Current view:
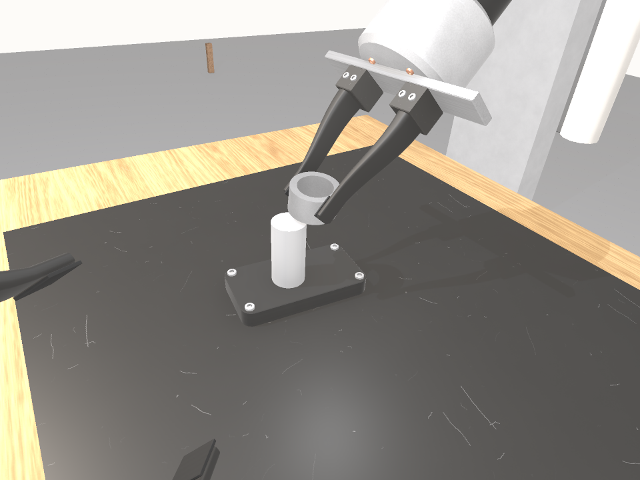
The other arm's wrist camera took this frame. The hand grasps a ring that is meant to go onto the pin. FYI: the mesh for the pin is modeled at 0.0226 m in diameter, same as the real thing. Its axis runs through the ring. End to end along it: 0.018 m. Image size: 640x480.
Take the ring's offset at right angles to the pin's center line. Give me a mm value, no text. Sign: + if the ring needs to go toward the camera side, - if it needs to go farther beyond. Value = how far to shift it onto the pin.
9.8

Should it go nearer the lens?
Yes

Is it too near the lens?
No

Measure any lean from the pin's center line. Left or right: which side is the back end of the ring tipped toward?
Right

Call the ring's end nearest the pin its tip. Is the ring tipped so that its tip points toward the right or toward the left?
Its tip points toward the left.

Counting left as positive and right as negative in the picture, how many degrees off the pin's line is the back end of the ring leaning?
-4°

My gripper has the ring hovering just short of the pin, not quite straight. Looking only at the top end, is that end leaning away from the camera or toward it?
Toward the camera.

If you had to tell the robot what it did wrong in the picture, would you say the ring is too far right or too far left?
I'd say it's too far right.

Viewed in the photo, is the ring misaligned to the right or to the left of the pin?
Right

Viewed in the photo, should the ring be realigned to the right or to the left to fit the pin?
Left
